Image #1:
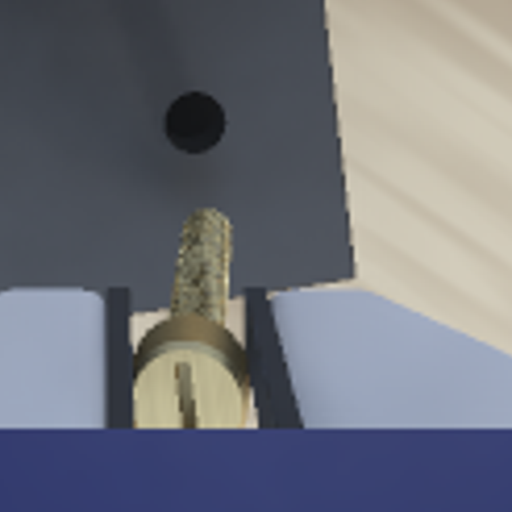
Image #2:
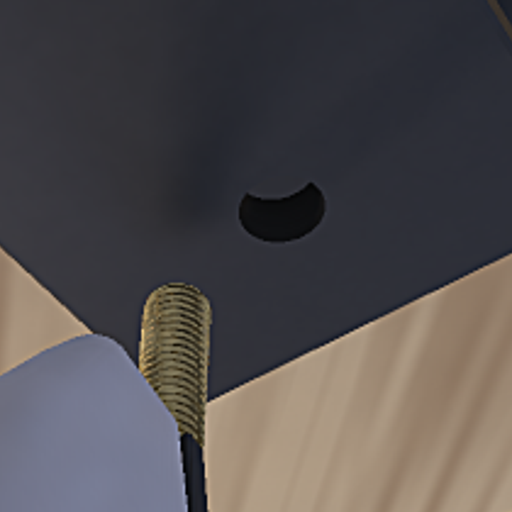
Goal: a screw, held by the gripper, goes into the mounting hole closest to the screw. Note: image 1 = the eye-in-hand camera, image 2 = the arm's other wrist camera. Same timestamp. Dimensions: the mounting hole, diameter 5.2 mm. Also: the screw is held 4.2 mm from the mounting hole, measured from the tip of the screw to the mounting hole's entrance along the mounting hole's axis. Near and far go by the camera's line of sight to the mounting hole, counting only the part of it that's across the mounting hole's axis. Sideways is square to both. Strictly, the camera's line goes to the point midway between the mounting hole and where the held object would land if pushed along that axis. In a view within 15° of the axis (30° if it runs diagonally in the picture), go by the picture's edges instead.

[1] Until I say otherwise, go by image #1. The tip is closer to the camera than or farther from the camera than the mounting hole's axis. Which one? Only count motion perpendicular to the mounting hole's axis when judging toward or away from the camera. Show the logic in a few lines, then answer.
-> Image #1: tip at [207, 232], mounting hole at [194, 122]
Image #2: tip at [177, 308], mounting hole at [282, 210]
Let g be the gap along the axis, d the offset away from image #1's camera, and s the offset to the right in image #1
s ≈ -2.5 mm
In image #1 it looks 7.9 mm out along the axis: 0.35 g + 0.94 d + 0.03 s = 7.9
In image #2 it looks 4.7 mm out along the axis: 0.66 g + 0.48 d + 0.58 s = 4.7
Solving: g = 4.3 mm, d = 6.9 mm
So: farther
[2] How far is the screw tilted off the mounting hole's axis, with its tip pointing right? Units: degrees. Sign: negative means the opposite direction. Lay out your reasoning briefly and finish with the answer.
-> Tip at [207, 232]
20 mm back along its center line: [192, 359]
If it were straight, that would be at [255, 356]
The difference has a component of 59.8 px left
At about 15.35 px/mm, that's 59.8 / 15.35 = 3.9 mm
Its back end leans asin(3.9 / 20) = 11° that way, so its tip points right
So: 11
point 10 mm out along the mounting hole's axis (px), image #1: [214, 166]
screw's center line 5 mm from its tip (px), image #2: [173, 359]
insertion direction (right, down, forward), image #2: [-0.04, -0.73, 0.68]
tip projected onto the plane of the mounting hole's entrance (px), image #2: [173, 260]
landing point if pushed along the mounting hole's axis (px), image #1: [199, 211]
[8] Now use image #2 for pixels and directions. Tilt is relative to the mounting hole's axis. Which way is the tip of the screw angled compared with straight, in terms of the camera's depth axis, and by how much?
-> Away from the camera, 11°
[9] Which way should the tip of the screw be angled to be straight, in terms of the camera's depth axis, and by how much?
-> Toward the camera, 11°
